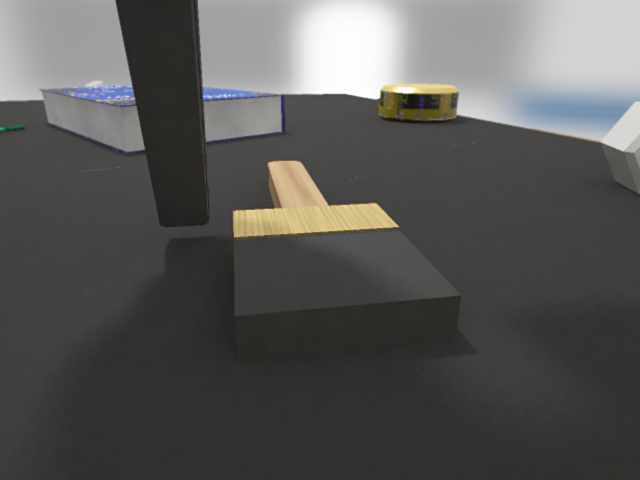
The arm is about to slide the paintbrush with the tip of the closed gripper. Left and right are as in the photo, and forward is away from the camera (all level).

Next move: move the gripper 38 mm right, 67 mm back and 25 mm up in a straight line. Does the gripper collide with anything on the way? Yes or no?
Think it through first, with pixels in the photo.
Path of the gripper's tip: [186, 220] to [262, 219]
Height above the table: 8 mm to 32 mm
Nothing is in the way.
Answer: No
